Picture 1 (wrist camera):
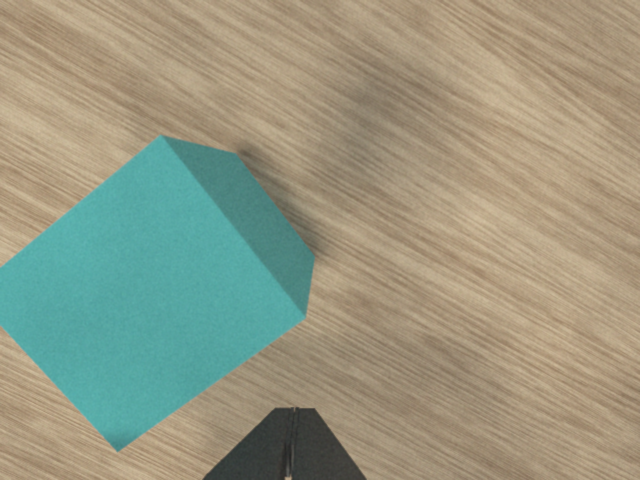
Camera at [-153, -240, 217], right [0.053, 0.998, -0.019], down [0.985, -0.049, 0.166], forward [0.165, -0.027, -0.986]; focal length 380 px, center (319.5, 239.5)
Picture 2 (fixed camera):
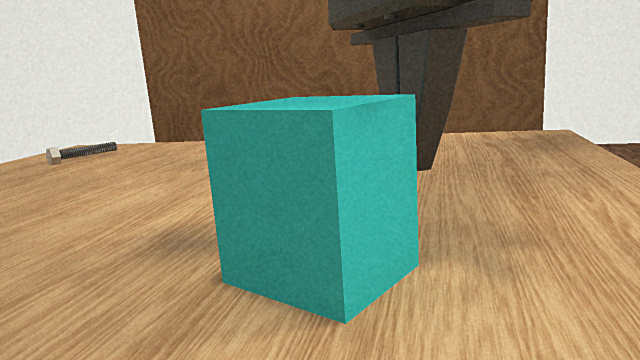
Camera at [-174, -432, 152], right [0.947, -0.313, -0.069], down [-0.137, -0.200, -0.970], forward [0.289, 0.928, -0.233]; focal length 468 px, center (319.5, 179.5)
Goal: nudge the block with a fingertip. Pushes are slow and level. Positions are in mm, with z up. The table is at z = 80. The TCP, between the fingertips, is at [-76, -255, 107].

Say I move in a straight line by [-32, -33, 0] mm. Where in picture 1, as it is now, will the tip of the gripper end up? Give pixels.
[181, 331]

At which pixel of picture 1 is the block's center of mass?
[189, 269]

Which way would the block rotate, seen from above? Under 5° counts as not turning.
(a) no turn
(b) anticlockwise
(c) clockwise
c
